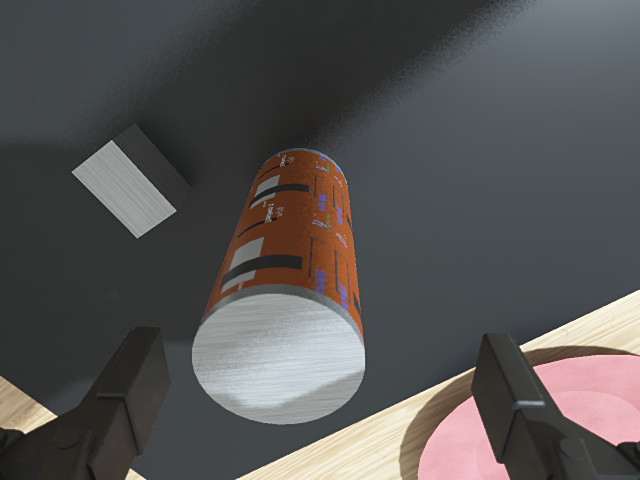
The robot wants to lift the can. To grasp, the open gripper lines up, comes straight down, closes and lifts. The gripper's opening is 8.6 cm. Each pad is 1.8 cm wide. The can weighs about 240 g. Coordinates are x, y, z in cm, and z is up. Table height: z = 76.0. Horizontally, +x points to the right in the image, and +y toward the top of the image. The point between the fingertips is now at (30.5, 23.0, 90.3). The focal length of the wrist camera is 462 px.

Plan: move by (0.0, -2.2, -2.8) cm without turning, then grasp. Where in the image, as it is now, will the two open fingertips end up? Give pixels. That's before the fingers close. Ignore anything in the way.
(200, 347) and (444, 351)

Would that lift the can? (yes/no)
yes
